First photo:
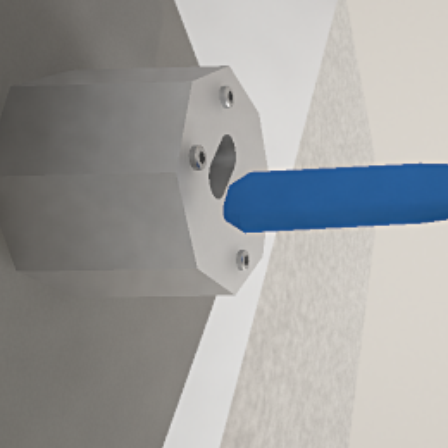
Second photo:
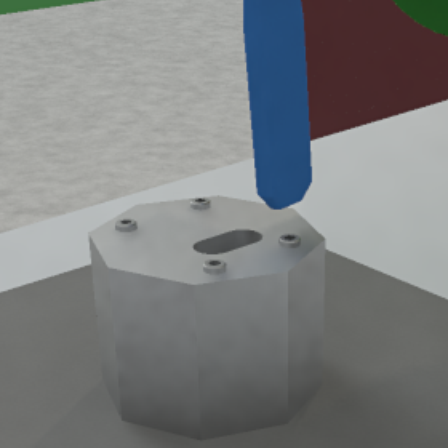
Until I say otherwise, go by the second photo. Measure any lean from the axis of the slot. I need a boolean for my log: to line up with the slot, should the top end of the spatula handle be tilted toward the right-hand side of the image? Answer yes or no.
yes
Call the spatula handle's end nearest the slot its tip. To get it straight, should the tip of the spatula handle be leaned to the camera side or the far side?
Lean it 2° to the camera side.
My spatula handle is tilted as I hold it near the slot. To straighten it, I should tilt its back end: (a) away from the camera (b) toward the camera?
a
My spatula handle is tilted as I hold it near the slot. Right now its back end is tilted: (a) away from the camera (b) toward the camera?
b
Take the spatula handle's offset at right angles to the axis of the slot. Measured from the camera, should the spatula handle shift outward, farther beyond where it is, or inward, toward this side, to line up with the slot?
Inward
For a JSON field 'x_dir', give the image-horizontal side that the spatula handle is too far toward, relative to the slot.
right
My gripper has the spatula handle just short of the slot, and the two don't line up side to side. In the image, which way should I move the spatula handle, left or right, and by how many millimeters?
Left, 13 mm
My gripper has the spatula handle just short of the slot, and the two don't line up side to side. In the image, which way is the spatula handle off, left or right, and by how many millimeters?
Right, 13 mm
